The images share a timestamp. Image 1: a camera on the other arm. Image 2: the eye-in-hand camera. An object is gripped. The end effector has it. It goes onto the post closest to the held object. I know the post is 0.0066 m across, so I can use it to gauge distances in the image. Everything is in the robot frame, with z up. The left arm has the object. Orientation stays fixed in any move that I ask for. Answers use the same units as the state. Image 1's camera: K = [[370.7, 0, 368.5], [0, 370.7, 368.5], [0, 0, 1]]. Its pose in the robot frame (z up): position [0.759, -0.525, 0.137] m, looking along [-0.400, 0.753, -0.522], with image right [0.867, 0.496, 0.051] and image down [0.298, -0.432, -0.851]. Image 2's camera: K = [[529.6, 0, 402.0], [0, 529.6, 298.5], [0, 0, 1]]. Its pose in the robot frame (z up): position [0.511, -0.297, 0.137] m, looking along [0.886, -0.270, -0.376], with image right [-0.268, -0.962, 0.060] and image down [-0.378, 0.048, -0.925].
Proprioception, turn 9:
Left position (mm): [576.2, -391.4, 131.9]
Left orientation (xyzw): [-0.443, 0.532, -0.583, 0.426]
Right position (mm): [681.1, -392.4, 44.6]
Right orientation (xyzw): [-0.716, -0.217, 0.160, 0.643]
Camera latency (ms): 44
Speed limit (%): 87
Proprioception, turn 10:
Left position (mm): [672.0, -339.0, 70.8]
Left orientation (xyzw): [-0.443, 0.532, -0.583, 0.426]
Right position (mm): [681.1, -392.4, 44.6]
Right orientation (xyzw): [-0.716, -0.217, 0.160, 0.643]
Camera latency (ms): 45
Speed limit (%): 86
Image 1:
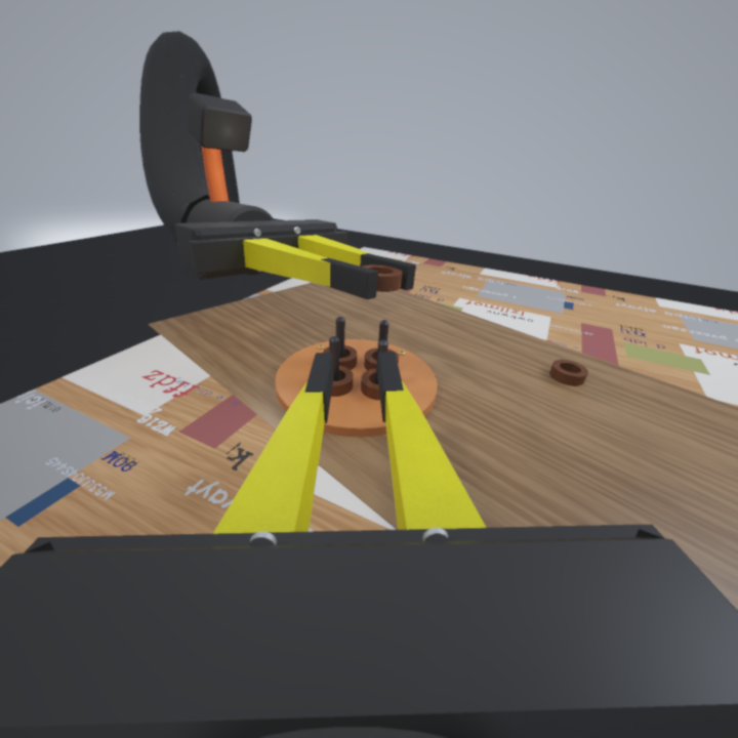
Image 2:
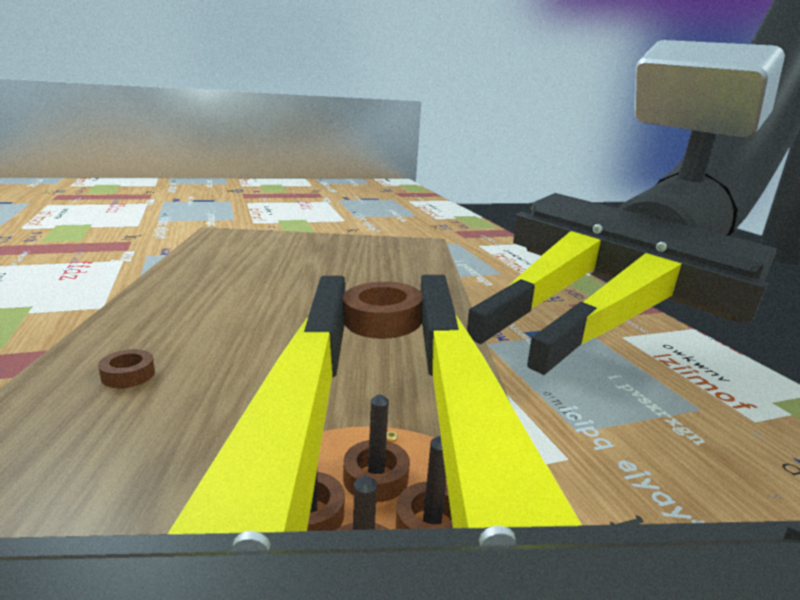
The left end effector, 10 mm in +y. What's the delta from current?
[0.0, 10.0, 0.0]
